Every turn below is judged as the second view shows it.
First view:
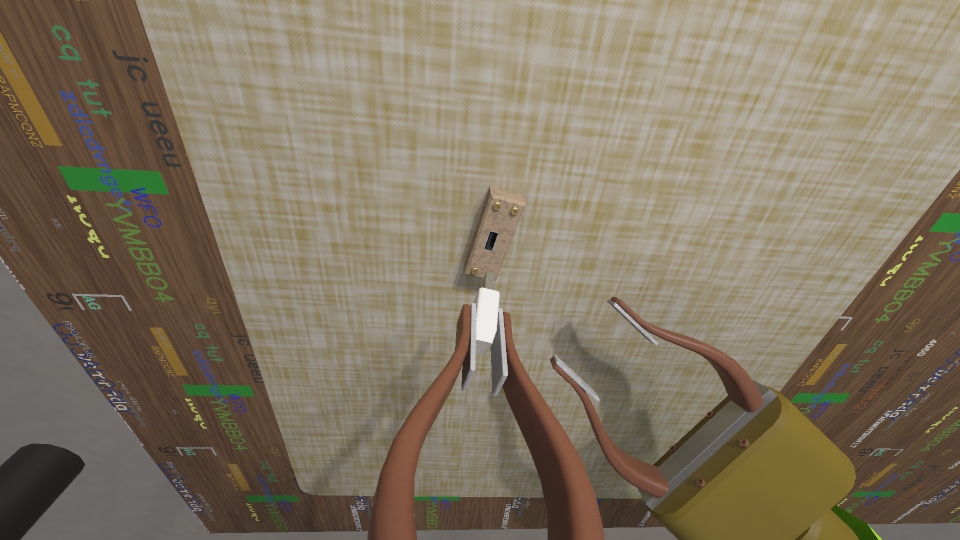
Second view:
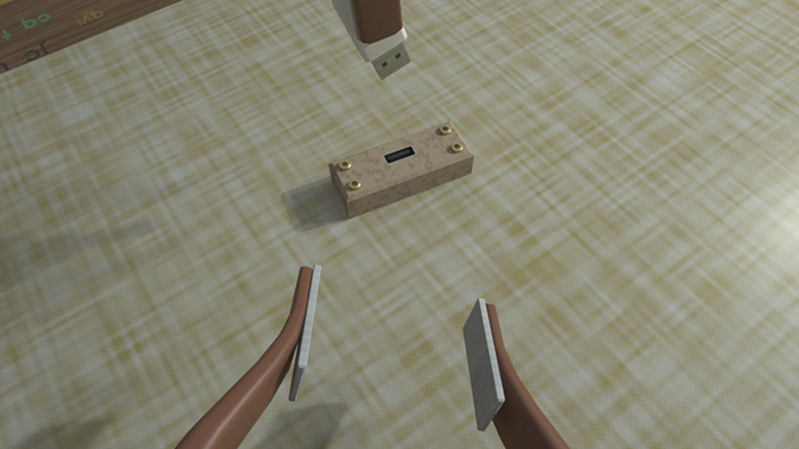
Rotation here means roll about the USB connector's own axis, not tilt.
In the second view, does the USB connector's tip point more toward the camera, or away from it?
Away
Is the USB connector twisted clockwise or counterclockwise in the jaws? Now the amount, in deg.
Counterclockwise, 0.4 degrees
